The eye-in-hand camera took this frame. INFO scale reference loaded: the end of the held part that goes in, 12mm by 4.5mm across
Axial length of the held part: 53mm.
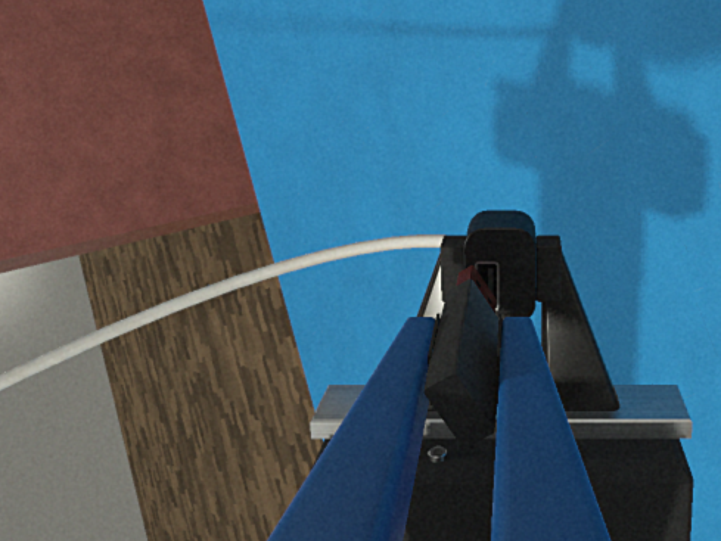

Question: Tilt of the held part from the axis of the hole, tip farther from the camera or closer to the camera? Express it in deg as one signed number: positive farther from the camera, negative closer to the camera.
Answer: -3
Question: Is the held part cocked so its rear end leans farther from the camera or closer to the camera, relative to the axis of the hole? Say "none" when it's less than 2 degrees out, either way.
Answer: farther
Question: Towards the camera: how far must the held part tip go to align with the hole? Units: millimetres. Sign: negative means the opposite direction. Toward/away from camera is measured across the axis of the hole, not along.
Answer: 0
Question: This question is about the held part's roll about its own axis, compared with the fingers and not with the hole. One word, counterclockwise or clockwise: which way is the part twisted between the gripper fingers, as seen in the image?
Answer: counterclockwise
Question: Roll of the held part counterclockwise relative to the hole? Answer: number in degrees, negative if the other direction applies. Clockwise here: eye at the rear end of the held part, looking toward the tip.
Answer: 31
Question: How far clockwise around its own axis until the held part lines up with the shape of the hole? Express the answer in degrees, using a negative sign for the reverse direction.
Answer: 31
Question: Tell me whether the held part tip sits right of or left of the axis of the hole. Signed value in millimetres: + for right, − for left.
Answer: -2
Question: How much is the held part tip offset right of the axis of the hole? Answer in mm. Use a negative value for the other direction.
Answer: -2
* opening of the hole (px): (486, 286)
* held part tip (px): (477, 286)
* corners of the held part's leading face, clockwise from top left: (458, 272), (473, 264), (497, 300), (482, 308)
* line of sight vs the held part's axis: 26 degrees
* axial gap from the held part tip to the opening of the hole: 2 mm
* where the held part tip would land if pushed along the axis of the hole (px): (478, 283)
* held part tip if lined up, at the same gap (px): (486, 289)
